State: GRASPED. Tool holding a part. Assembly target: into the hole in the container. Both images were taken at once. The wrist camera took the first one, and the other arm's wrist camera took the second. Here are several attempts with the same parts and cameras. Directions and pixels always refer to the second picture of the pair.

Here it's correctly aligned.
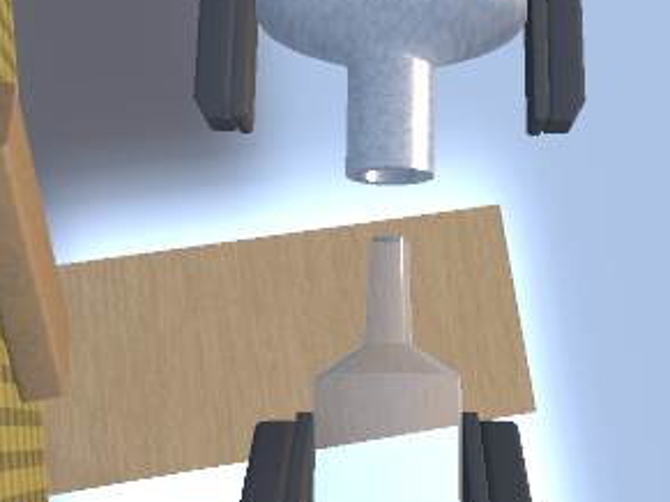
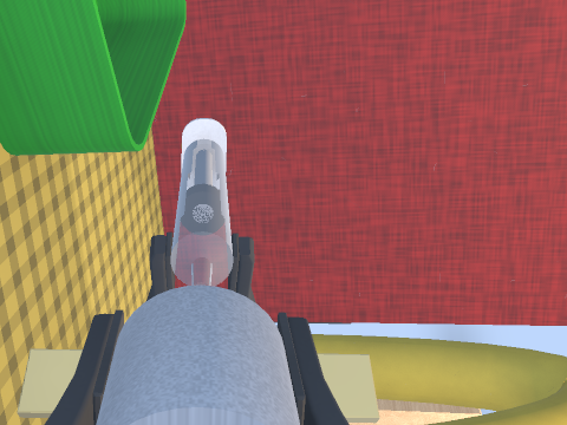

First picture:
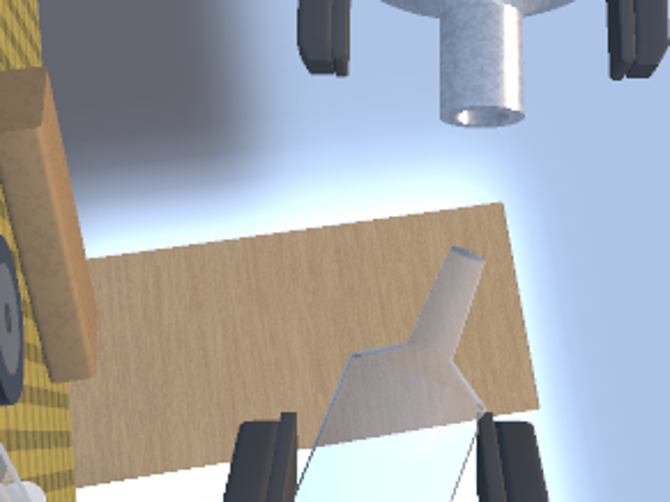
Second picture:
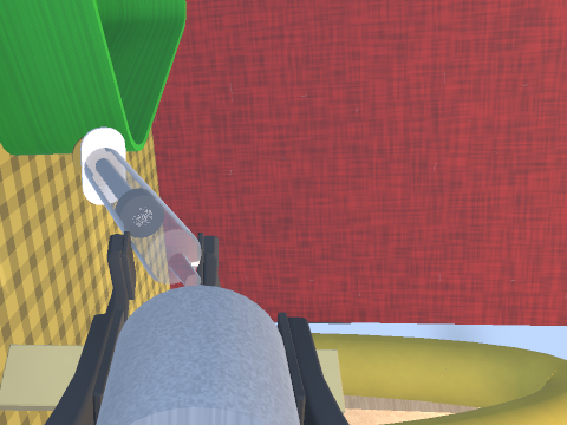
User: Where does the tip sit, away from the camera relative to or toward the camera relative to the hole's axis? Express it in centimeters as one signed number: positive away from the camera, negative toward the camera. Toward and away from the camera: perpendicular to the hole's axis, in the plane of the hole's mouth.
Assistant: +0.28
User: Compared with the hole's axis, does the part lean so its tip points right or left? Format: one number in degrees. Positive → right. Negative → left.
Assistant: +22
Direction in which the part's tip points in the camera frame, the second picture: [0.37, 0.24, -0.90]

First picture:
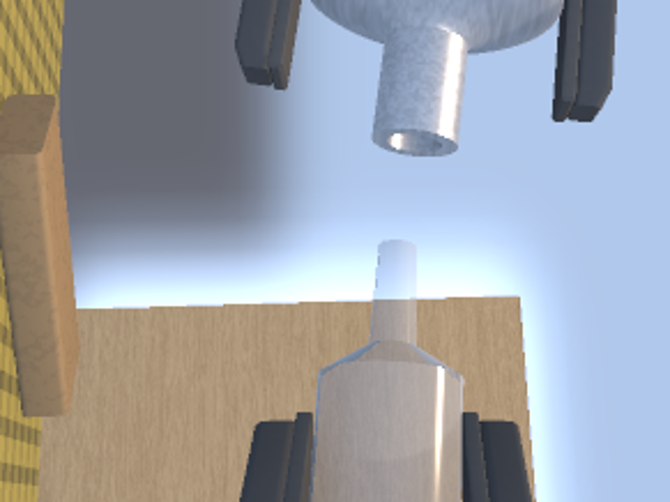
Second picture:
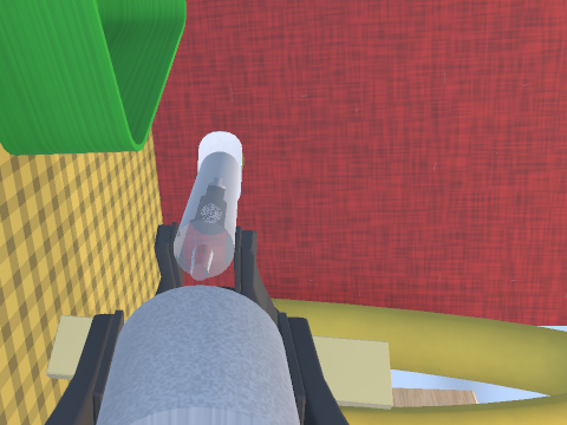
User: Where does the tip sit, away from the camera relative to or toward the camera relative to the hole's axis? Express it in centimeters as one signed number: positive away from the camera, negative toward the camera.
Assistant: -0.19
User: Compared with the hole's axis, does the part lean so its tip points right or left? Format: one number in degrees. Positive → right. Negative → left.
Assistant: -4
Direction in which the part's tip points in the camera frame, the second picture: [-0.06, 0.19, -0.98]

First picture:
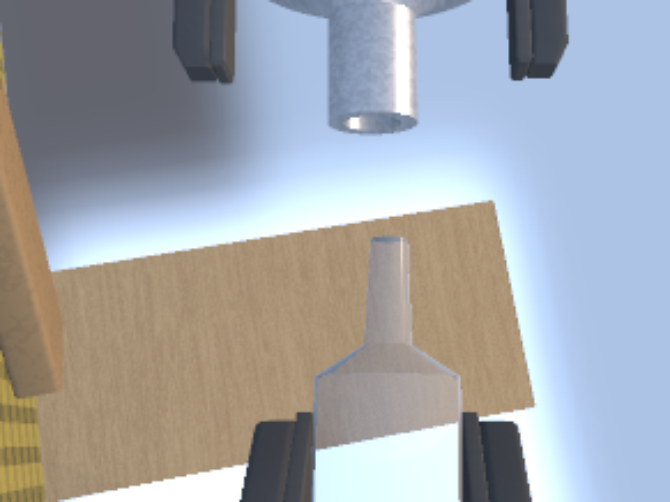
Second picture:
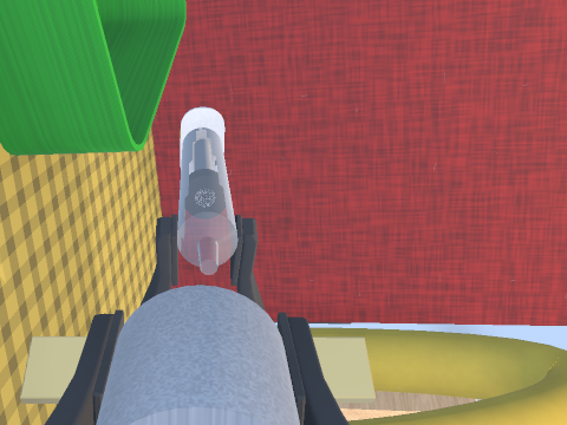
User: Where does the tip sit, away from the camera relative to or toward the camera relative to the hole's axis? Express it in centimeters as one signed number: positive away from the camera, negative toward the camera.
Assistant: -0.27
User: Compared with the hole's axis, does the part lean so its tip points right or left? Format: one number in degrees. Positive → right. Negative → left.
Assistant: +1
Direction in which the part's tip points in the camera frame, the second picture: [0.03, 0.27, -0.96]

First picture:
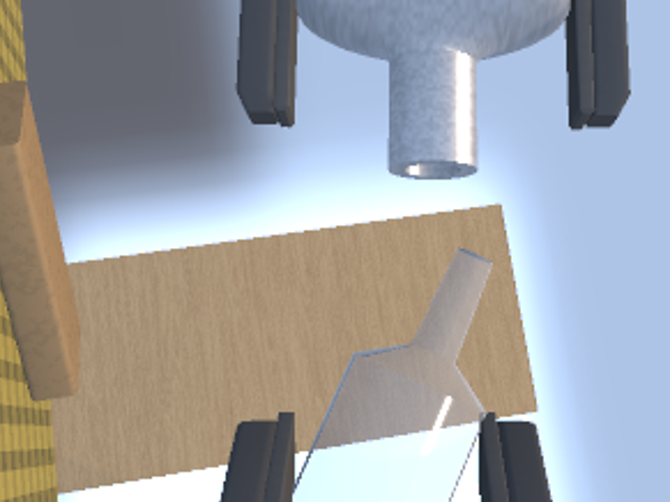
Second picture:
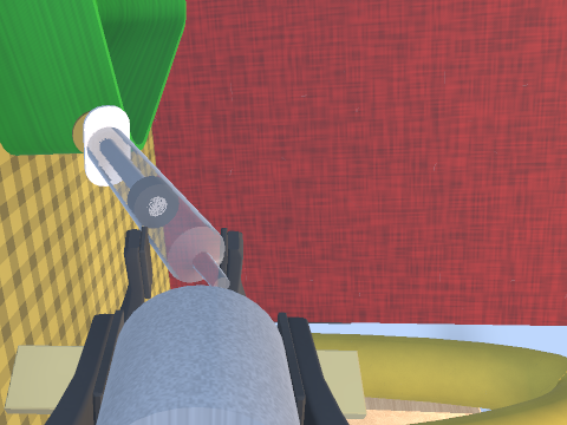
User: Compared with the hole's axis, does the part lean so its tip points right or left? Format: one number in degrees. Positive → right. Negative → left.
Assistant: +24
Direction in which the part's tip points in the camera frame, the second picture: [0.41, 0.31, -0.86]
